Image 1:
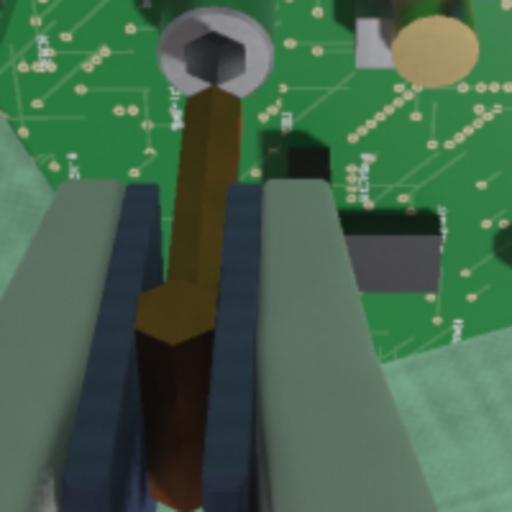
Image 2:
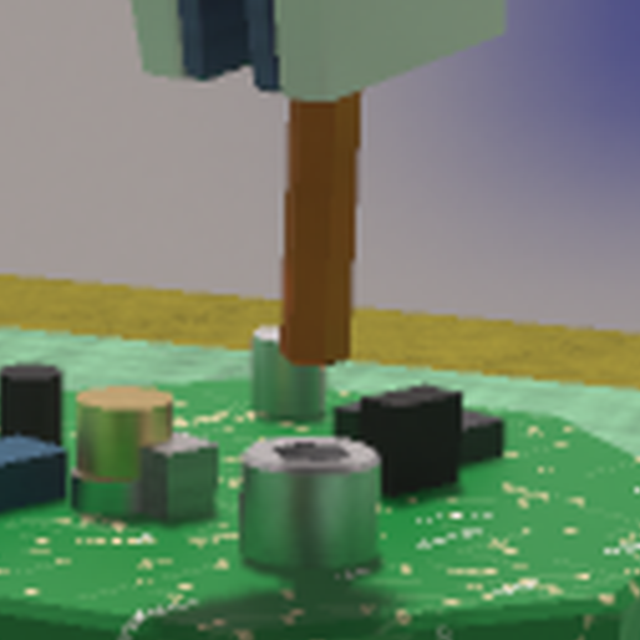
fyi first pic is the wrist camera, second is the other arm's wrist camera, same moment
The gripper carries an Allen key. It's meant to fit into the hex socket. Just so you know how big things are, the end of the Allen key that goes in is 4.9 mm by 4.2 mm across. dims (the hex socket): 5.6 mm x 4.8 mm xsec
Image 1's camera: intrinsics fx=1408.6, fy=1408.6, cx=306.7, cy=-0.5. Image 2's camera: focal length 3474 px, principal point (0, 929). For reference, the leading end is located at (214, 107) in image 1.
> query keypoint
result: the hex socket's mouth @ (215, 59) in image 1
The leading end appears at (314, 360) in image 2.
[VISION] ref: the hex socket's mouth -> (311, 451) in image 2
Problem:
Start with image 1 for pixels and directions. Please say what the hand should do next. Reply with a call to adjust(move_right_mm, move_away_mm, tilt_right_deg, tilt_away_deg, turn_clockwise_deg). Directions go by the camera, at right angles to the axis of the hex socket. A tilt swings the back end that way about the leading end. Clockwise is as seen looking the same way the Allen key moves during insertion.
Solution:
adjust(-0.2, -0.1, 0, 0, 0)
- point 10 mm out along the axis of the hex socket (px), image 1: (208, 137)
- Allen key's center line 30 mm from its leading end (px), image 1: (189, 419)
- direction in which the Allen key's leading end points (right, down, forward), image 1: [-0.01, -0.55, 0.84]
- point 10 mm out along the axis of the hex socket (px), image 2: (317, 305)
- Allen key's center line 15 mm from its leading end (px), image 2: (323, 133)
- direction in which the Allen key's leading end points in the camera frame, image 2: [-0.01, 0.93, 0.37]
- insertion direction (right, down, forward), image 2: [-0.01, 0.93, 0.38]
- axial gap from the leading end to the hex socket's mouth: 6.2 mm
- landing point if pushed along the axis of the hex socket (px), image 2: (310, 451)
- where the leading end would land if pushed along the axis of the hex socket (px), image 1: (217, 60)
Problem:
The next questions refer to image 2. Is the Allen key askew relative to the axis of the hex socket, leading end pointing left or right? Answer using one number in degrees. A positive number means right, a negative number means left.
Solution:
0
